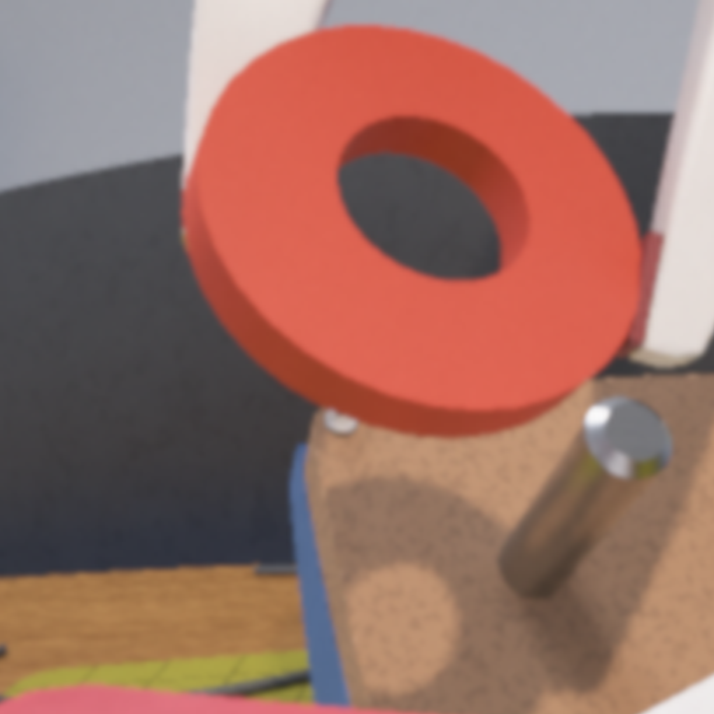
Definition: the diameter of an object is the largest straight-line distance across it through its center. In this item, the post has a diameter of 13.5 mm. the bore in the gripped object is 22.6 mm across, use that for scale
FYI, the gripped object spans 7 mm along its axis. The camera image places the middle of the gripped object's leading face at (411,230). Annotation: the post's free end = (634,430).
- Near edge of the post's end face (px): (624,455)
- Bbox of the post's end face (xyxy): [604, 402, 665, 460]
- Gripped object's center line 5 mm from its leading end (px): (430,203)
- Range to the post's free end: 14.9 cm
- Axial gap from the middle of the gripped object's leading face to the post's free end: 30.0 mm
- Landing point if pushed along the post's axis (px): (365,376)
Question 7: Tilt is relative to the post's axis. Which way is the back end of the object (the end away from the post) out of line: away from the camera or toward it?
Away from the camera
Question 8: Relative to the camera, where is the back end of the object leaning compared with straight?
Away from the camera
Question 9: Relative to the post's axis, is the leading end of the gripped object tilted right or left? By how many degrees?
Left, 9.9°
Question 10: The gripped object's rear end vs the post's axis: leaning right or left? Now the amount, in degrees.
Right, 9.9°
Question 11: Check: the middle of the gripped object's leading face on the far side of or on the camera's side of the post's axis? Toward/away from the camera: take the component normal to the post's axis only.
Camera's side
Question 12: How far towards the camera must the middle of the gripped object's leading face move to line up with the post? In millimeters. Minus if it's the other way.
-12.7
